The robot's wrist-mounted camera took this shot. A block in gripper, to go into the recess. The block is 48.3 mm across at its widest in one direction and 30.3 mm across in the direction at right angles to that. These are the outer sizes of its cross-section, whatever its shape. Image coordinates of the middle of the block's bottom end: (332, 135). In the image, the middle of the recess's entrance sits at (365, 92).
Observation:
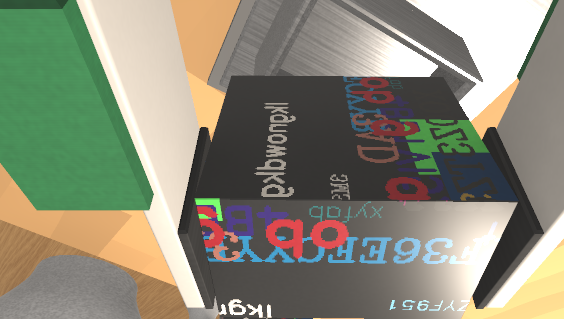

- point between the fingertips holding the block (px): (340, 257)
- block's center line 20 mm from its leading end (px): (337, 182)
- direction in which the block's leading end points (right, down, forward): [0.01, -0.70, 0.72]
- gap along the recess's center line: 21.6 mm
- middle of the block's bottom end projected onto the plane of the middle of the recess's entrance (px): (328, 86)
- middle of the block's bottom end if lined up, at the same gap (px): (373, 141)
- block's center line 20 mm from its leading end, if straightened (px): (337, 193)

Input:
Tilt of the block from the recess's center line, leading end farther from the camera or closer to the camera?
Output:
farther

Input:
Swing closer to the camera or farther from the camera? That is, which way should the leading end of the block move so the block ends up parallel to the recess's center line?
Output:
closer

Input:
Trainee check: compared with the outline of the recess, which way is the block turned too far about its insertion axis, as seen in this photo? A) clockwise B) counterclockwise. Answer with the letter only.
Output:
B

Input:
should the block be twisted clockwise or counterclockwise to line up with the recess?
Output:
clockwise

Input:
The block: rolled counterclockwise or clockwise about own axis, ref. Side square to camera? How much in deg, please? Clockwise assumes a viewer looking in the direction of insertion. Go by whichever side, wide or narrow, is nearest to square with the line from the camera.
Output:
9° clockwise

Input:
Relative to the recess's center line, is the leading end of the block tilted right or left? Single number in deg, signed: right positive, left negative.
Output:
-1

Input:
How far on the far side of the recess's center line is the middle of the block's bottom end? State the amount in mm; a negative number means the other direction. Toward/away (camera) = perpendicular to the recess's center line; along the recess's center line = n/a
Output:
-4.1
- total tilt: 9°
